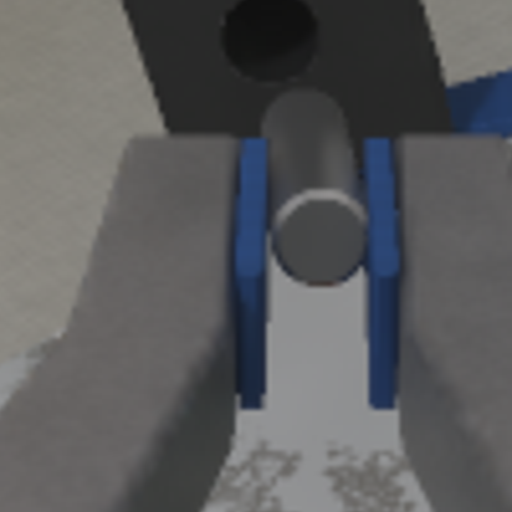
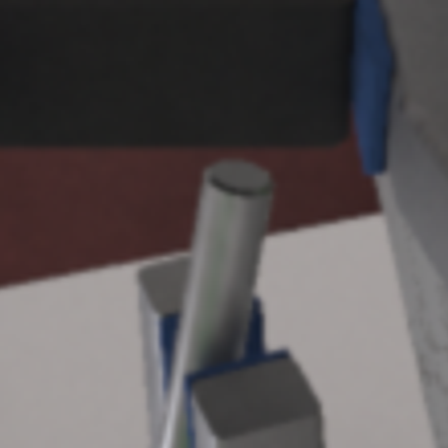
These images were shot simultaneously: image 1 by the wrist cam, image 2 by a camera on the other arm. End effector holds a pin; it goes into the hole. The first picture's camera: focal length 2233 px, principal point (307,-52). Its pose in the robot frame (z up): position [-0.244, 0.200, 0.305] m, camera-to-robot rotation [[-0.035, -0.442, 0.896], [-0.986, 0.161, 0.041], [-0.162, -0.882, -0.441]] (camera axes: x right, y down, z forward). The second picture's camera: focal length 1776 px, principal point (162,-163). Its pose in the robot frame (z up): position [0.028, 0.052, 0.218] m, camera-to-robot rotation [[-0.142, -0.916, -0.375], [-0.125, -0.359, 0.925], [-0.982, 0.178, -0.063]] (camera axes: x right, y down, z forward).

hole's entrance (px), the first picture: (270,38)
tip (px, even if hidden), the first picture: (303,128)
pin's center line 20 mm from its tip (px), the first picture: (313,187)
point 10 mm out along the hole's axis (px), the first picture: (270,78)
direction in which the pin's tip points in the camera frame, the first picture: [-0.04, -0.15, 0.99]
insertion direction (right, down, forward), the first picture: [-0.01, -0.31, 0.95]
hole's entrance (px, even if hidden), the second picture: (189,84)
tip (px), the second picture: (240,174)
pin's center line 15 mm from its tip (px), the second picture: (218,298)
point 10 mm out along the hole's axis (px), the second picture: (188,167)
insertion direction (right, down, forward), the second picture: [0.00, -0.93, -0.36]
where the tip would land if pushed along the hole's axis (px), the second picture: (241,91)
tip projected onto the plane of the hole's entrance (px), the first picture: (302,86)

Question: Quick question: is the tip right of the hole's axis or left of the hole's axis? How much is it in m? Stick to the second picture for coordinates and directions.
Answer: 0.0054 m right

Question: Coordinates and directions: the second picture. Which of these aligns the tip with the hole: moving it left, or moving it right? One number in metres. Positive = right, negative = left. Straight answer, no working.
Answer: -0.0054

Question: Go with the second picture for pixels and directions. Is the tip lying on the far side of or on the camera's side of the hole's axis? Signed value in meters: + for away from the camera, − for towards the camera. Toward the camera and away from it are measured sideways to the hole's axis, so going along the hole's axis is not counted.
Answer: -0.0013

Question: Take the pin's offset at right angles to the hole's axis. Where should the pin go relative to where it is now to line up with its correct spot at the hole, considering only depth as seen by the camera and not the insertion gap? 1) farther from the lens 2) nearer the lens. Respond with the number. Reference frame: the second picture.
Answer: 1

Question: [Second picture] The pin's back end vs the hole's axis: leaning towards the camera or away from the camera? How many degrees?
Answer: 4.5° towards

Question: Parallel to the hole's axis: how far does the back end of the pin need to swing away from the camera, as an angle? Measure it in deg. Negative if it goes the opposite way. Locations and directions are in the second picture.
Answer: 4.5

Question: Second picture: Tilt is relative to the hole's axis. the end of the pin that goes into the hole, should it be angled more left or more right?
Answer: left

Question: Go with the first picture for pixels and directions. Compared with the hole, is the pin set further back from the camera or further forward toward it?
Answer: Further back

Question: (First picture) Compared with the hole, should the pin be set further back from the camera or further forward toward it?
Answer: Further forward
